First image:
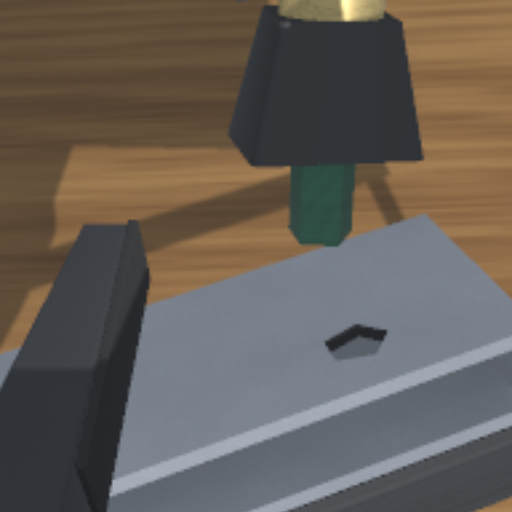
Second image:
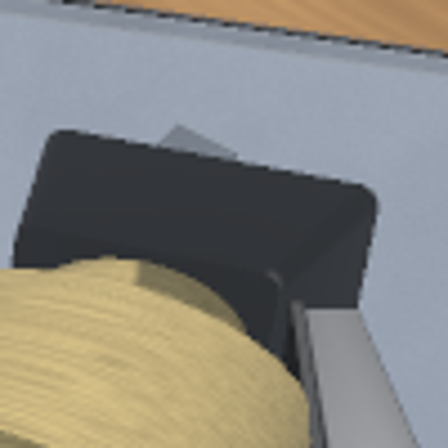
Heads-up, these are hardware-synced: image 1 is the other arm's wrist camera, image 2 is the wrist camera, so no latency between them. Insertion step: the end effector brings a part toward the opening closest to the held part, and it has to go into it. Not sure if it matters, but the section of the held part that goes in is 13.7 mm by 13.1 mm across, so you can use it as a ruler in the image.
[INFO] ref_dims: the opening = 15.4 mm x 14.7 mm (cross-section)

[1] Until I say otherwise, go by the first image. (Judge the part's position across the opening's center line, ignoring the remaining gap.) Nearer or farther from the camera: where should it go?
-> farther

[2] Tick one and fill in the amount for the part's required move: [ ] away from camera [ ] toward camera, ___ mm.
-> Away from camera, 2 mm

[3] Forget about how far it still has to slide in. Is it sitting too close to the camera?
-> Yes

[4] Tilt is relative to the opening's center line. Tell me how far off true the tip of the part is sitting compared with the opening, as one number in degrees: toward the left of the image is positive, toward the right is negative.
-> 15.4°

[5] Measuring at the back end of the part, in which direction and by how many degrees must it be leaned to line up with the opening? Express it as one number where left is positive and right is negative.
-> +15.4°

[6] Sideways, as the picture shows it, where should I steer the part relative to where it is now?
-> Further right

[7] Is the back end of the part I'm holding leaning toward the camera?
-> No.
